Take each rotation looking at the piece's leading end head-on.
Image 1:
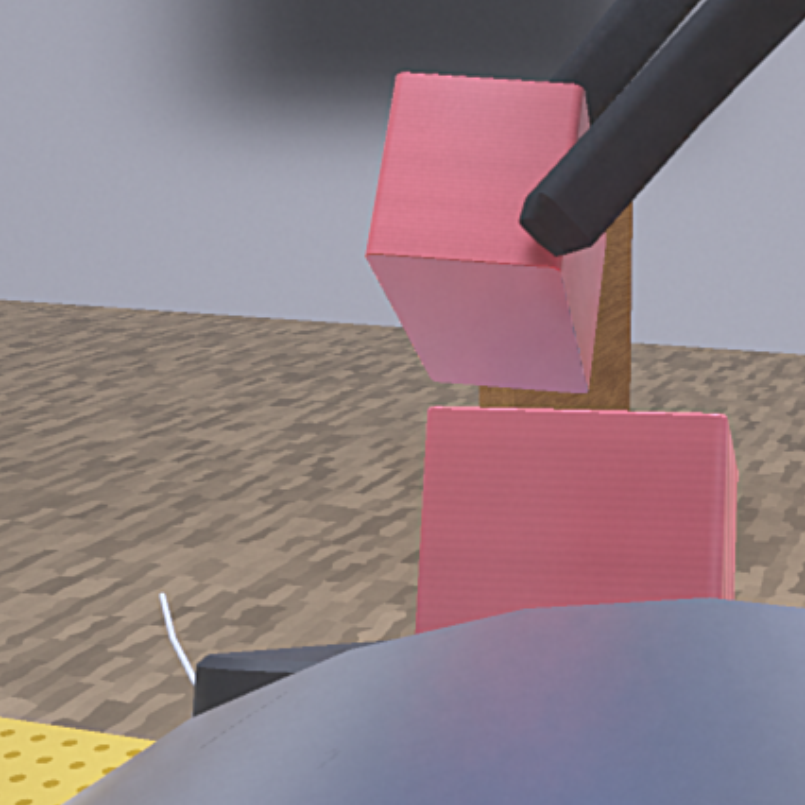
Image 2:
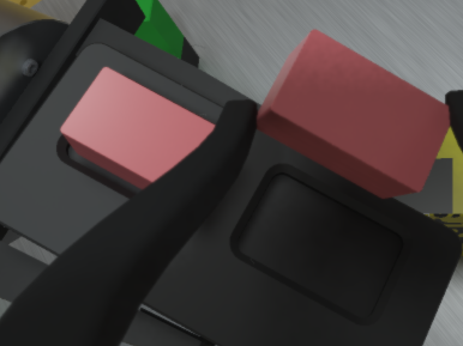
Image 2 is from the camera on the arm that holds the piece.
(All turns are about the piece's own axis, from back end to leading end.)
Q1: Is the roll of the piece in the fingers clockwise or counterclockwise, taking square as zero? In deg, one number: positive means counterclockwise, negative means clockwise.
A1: +29
